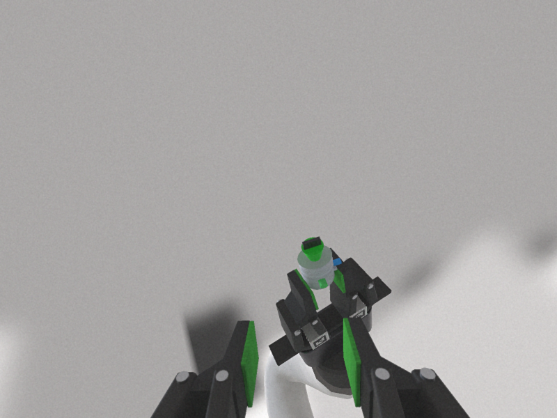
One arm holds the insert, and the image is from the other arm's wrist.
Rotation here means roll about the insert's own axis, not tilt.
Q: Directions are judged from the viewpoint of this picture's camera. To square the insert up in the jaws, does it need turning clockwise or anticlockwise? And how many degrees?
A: 14° anticlockwise
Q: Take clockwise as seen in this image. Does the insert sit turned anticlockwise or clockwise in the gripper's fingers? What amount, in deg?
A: 14° clockwise
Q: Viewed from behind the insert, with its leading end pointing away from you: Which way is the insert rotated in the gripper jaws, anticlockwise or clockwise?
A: Anticlockwise
